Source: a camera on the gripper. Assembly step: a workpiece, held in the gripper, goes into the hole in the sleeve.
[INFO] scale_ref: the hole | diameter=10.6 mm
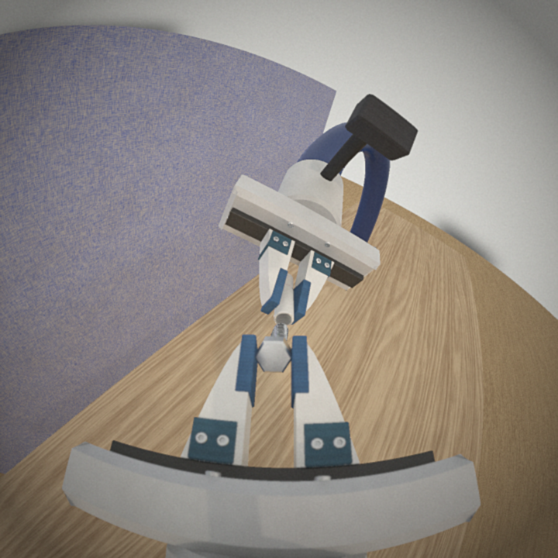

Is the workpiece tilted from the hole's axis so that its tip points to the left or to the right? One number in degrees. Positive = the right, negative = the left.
+3

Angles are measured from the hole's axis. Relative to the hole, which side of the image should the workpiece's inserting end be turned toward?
Left

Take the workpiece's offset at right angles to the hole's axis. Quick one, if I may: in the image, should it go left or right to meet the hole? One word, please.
right

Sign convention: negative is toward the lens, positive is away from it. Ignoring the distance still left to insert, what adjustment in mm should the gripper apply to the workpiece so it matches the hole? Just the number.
-4.8

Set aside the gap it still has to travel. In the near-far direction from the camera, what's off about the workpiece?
It's too far from the camera.

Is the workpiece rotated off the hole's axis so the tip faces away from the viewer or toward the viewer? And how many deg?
away, 29°

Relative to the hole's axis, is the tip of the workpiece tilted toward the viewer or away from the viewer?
away

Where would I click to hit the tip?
(280, 330)

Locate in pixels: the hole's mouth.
(283, 319)

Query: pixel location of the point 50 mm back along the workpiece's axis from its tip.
(273, 355)

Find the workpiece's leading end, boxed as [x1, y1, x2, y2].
[273, 322, 288, 337]

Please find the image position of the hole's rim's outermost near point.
(284, 313)

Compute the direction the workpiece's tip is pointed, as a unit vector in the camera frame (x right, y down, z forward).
[0.08, -0.05, 1.00]

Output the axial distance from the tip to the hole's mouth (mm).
5.0 mm

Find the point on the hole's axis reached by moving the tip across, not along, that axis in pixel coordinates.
(283, 324)
